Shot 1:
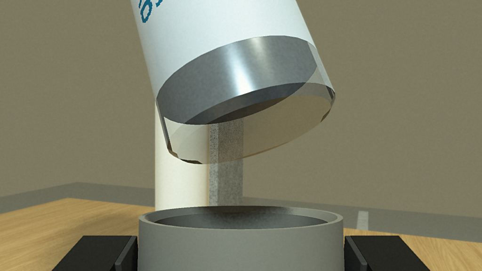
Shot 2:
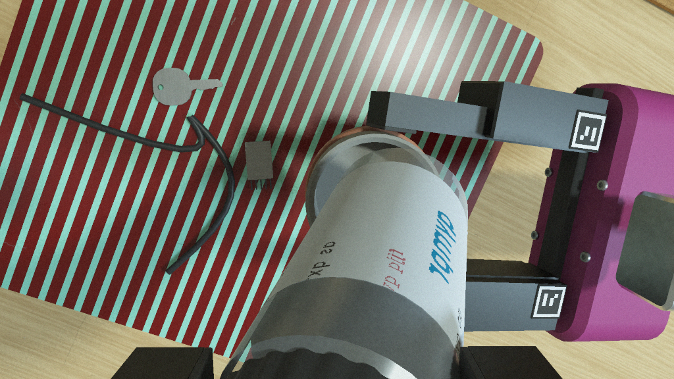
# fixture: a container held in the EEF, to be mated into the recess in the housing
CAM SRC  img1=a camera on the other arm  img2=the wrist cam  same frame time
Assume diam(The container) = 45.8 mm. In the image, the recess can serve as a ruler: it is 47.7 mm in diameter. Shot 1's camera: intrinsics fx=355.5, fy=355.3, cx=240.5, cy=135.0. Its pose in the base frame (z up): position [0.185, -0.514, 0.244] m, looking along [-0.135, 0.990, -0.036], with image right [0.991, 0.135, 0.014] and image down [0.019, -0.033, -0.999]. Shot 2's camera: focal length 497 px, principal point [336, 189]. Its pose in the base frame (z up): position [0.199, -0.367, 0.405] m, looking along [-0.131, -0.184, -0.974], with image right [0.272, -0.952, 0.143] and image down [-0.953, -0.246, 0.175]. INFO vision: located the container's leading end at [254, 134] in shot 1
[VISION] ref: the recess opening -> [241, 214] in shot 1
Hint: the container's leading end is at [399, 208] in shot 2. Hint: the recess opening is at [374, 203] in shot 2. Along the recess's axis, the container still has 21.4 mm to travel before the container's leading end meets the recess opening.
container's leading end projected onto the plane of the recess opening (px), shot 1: [255, 217]
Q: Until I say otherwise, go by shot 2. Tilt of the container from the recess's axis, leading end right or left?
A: right
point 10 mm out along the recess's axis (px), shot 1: [241, 178]
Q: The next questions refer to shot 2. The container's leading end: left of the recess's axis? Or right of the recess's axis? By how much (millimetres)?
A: 7.0 mm right
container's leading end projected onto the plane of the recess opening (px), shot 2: [392, 196]
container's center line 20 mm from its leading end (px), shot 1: [233, 70]
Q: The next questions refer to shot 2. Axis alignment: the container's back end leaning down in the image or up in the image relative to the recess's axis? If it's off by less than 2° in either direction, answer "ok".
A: down
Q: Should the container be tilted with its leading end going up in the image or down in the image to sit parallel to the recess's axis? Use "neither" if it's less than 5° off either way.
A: down
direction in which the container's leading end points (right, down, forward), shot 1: [0.29, 0.91, -0.31]
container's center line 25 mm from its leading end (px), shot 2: [388, 245]
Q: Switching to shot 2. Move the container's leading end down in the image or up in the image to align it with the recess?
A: down
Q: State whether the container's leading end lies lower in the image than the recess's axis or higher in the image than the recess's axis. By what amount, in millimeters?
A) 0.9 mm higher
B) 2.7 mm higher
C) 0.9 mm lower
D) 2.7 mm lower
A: B
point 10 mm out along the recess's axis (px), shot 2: [377, 208]
